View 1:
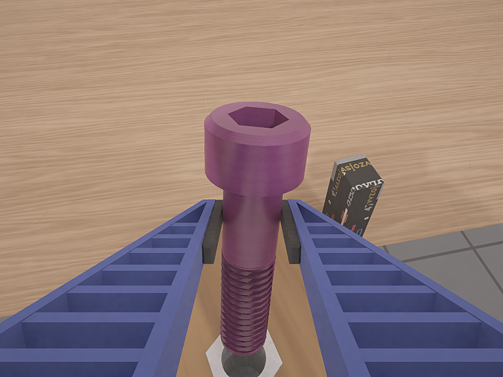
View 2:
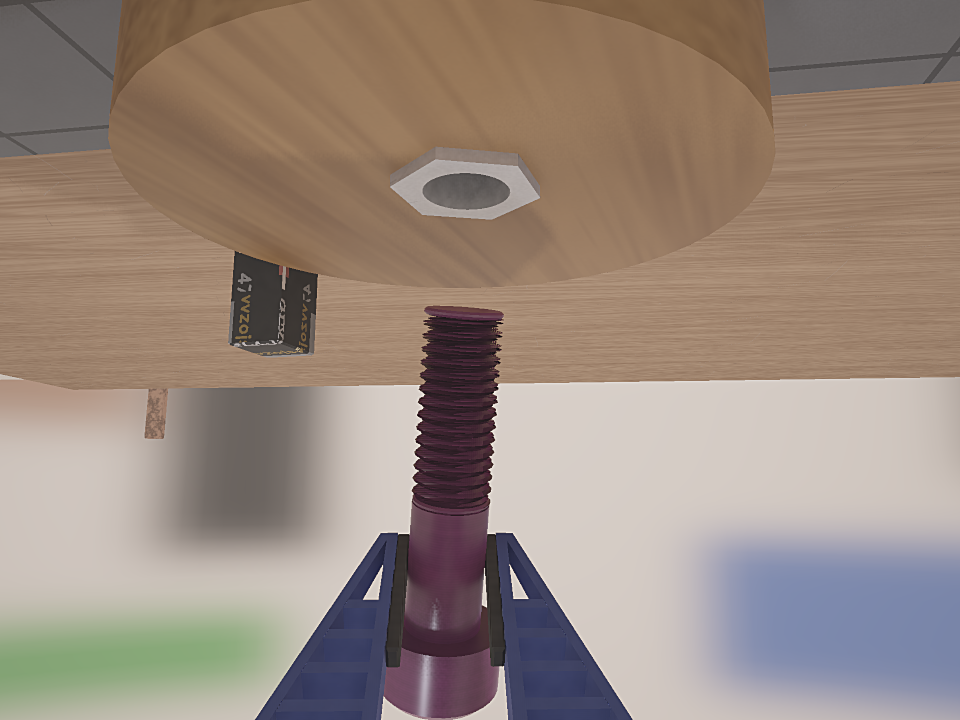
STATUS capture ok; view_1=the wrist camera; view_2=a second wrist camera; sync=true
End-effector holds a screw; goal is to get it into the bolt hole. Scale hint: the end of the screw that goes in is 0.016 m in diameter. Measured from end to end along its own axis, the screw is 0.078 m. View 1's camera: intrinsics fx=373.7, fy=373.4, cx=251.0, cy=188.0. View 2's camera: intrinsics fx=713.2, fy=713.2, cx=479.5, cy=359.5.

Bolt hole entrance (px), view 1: (243, 357)
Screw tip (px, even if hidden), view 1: (243, 336)
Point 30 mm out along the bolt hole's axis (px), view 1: (242, 330)
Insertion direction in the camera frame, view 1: [0.00, 0.64, 0.77]
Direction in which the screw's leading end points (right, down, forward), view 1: [-0.06, 0.85, 0.52]
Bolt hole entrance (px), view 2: (466, 192)
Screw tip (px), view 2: (464, 309)
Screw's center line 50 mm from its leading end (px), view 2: (446, 557)
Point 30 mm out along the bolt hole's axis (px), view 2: (465, 340)
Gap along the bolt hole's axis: 2.4 cm
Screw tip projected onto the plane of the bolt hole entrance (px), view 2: (465, 193)
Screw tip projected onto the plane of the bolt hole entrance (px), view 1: (244, 356)

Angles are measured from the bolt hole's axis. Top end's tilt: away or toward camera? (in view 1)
away

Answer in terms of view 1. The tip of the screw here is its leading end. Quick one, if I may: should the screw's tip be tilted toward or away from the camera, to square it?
Away

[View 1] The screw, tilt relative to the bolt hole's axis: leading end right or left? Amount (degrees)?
Left, 4.4°

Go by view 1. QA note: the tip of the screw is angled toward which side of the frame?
Left

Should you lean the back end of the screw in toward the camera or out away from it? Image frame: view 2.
toward

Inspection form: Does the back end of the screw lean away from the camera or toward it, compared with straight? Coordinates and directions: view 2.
The back end leans 18.5° away from the camera.
